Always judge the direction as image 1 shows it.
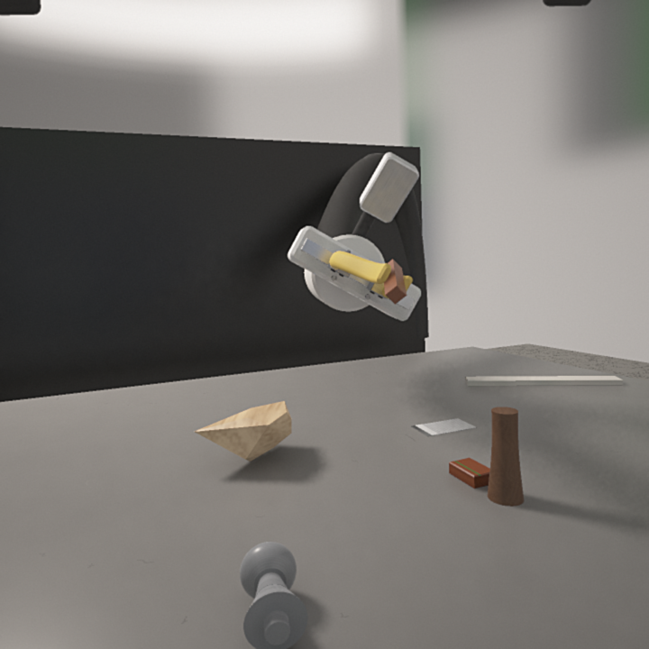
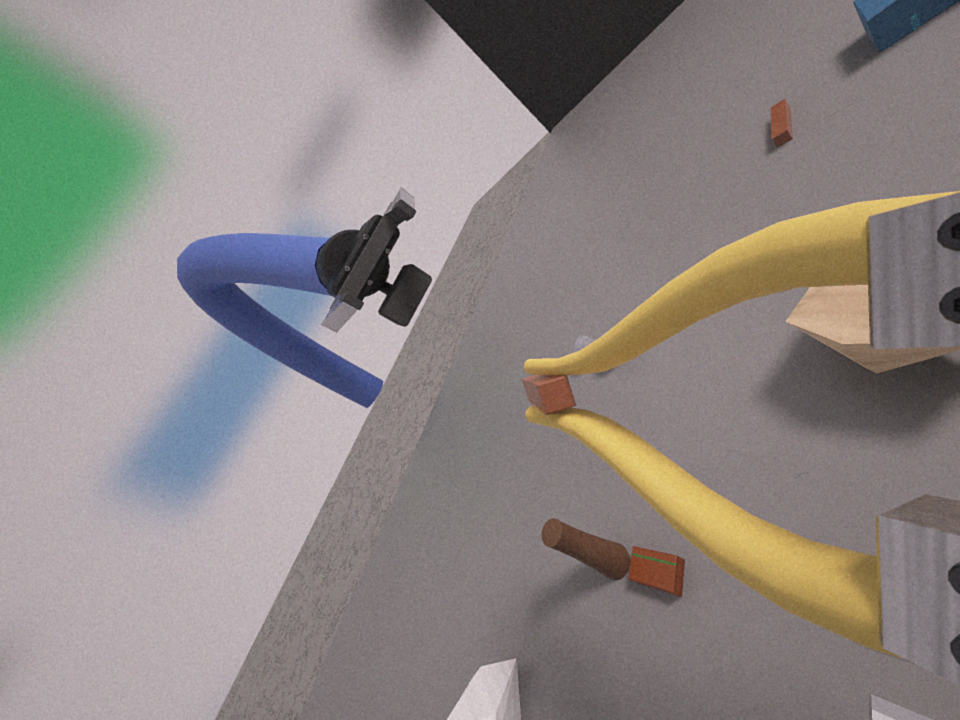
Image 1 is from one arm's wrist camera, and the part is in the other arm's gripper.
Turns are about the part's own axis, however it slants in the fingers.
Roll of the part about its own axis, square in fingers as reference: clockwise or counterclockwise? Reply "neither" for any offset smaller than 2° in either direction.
clockwise
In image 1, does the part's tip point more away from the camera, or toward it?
toward
